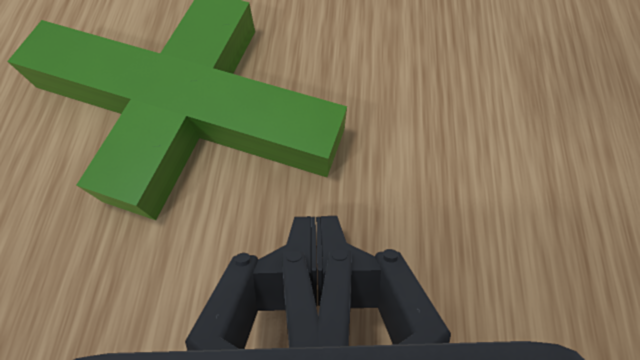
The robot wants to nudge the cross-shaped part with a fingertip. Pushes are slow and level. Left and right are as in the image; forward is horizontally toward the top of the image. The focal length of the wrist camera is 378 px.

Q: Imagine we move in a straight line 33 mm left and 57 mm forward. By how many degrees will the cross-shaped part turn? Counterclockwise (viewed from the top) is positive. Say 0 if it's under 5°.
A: 14
